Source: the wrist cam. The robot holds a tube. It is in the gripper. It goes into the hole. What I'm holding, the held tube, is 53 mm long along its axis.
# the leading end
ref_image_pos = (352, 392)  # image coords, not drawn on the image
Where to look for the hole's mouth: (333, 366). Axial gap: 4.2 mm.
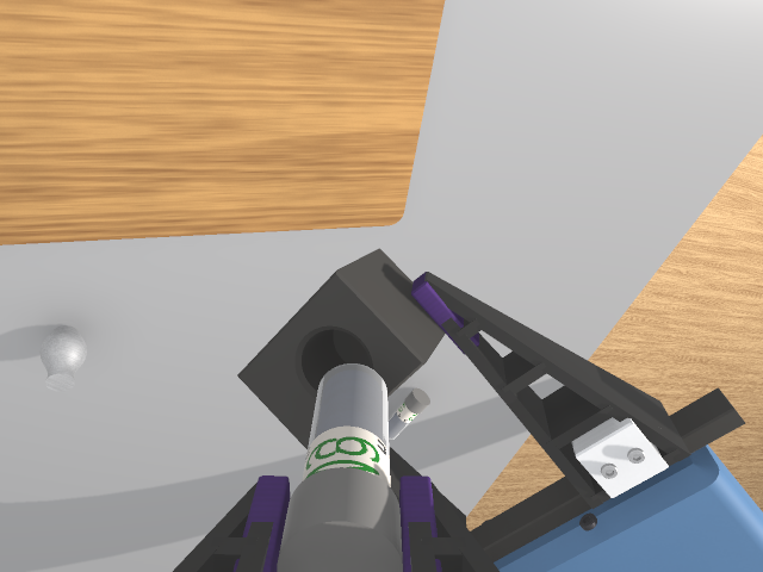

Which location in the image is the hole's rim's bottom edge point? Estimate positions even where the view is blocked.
(334, 400)
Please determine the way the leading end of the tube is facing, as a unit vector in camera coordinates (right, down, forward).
[0.00, -0.36, 0.93]
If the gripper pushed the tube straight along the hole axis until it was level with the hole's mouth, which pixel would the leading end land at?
(358, 385)
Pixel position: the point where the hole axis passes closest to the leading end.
(327, 372)
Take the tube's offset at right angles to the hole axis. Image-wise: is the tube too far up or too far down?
Too far down
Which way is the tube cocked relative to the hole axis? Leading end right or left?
left
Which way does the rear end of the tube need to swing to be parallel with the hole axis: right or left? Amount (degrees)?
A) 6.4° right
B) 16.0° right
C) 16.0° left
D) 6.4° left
C
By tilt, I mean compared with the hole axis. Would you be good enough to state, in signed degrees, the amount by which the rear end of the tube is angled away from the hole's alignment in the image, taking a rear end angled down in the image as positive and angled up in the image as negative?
+9.1°
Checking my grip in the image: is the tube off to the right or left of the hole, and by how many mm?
Right, 6 mm
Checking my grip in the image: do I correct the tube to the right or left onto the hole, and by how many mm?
Left, 6 mm
